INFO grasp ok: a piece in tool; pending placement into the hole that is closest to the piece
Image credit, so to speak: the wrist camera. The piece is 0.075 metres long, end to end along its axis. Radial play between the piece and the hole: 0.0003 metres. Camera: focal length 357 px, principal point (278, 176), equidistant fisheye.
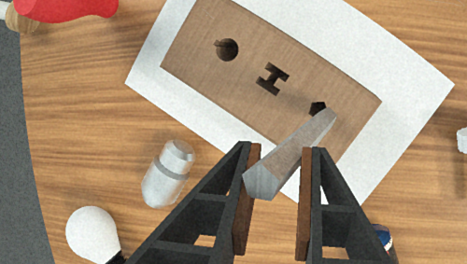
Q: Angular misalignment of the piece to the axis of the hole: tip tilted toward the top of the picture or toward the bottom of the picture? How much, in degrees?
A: Up, 1°

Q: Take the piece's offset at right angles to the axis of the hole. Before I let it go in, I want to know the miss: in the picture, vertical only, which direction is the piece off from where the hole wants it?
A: Down

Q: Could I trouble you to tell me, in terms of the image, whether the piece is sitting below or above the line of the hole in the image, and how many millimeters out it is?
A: Below, 1.5 mm

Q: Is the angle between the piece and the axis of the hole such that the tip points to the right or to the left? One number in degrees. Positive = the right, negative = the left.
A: 7

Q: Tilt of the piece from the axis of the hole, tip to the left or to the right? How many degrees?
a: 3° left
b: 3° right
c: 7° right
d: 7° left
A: c

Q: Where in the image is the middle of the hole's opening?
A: (318, 110)

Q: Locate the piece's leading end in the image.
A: (327, 116)

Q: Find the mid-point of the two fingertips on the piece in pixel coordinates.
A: (281, 155)

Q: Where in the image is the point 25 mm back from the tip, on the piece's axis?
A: (314, 129)

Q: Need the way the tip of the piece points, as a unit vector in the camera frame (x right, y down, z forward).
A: [0.29, -0.32, 0.90]

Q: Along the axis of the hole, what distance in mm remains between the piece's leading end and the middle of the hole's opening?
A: Hard to tell when looking along the axis: probably 0 to 8 mm. A look from the side would settle it.

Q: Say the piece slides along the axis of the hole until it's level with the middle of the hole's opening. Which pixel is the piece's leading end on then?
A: (328, 114)
